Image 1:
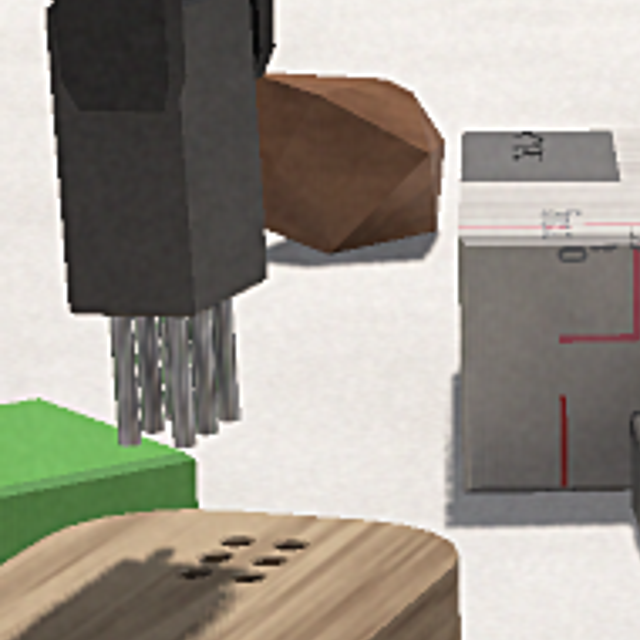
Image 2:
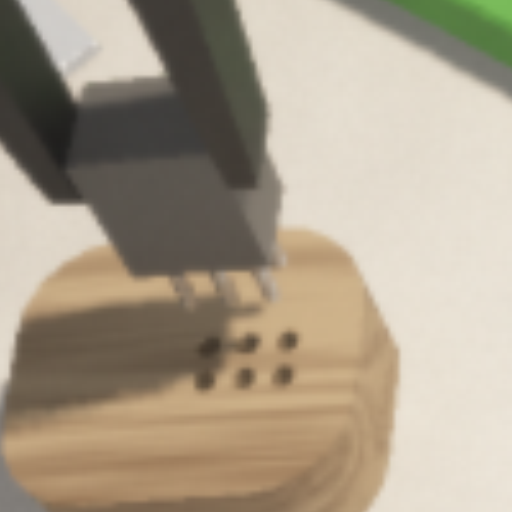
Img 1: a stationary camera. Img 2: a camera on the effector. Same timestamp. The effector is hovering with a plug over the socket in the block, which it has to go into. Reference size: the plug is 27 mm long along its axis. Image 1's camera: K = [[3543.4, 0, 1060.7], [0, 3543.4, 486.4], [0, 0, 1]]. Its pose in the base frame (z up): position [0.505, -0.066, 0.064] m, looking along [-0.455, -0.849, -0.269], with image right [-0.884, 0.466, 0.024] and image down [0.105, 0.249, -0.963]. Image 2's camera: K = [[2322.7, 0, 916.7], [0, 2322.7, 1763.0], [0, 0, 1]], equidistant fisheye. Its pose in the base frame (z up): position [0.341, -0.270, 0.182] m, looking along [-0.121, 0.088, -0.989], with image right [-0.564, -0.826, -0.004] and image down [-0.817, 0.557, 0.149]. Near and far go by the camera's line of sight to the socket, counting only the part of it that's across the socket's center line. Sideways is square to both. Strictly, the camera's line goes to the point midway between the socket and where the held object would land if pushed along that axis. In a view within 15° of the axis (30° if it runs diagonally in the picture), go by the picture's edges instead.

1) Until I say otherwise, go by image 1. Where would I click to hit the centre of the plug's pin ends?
[180, 432]
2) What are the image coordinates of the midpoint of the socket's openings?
[242, 558]
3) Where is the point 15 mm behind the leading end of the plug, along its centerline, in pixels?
[163, 191]
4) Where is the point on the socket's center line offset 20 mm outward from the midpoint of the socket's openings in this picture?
[229, 242]
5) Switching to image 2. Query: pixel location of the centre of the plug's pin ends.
[235, 282]
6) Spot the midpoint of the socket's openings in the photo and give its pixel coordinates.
[244, 360]
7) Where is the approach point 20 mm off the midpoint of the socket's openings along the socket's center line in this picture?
[176, 258]
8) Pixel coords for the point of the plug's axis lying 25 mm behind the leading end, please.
[152, 129]
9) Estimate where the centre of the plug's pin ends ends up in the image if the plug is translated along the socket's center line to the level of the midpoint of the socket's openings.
[259, 319]
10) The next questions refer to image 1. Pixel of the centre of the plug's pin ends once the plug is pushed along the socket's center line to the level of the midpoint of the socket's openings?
[186, 550]
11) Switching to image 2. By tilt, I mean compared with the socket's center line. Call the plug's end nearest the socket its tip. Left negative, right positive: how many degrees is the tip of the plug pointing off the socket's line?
-2°
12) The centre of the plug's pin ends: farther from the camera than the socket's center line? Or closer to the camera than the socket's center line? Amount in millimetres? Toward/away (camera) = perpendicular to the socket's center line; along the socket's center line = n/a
Farther, 2.9 mm
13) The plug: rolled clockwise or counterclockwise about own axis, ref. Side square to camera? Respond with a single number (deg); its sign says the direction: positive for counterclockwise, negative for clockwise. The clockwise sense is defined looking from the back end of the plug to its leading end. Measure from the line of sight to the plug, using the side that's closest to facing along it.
-30
